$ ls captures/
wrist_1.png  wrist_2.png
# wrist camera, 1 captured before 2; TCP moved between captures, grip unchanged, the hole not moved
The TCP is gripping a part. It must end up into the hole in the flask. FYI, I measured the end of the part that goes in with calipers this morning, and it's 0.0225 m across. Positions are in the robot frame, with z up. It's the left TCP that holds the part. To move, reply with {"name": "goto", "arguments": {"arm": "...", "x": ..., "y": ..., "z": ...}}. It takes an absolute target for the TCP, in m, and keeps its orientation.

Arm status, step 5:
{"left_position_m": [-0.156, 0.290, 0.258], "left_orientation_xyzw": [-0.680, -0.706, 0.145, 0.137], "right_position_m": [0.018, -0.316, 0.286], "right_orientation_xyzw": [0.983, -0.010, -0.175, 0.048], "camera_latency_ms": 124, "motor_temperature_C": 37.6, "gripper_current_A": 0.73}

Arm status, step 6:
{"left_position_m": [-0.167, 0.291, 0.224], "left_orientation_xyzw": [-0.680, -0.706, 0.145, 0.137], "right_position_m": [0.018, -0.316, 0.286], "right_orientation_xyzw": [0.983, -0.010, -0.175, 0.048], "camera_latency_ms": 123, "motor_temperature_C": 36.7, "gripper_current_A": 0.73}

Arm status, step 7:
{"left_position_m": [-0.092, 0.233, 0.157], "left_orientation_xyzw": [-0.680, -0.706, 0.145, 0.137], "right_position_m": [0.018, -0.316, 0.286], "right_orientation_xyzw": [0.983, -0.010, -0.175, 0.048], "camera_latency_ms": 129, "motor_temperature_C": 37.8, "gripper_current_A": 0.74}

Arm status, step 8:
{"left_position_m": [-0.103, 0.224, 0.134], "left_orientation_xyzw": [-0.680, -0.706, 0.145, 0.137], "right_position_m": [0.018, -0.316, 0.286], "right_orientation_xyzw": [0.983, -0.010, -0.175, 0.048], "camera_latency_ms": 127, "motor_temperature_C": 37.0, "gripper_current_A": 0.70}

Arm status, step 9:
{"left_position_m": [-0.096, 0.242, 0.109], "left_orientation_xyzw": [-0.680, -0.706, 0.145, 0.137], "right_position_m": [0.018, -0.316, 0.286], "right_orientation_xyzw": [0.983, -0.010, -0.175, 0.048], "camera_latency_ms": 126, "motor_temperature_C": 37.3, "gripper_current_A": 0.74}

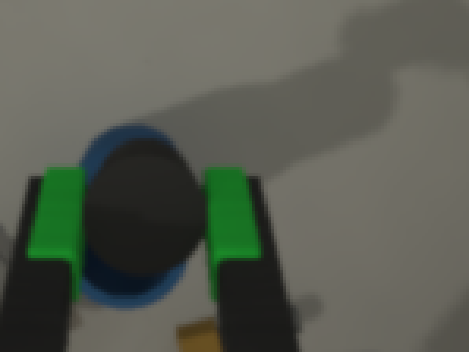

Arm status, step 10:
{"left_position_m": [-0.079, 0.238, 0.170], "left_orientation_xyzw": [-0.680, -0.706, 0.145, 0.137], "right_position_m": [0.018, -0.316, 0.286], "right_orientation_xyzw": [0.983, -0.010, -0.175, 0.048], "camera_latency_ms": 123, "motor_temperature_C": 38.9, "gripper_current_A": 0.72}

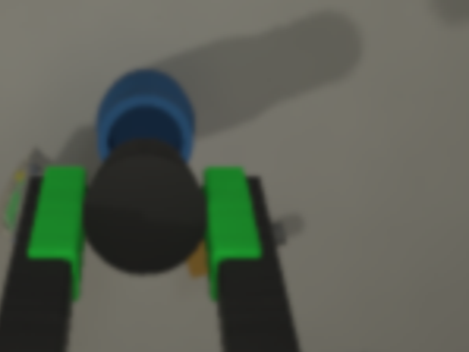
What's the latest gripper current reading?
0.72 A

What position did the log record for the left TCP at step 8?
[-0.103, 0.224, 0.134]

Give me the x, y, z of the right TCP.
[0.018, -0.316, 0.286]

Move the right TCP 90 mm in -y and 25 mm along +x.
{"name": "goto", "arguments": {"arm": "right", "x": 0.043, "y": -0.406, "z": 0.286}}
